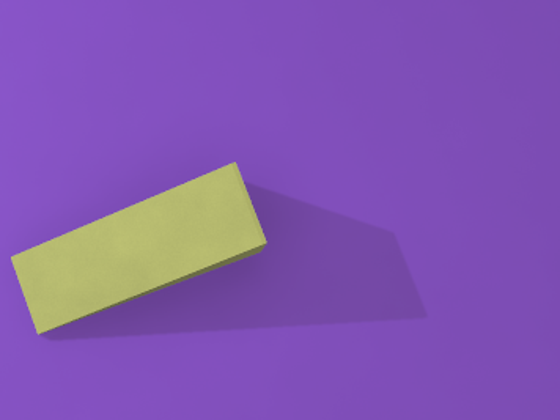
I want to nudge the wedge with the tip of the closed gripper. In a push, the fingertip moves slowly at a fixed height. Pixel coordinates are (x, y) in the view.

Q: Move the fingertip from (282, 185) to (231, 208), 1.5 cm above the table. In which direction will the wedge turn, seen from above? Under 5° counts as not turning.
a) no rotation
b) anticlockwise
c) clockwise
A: a
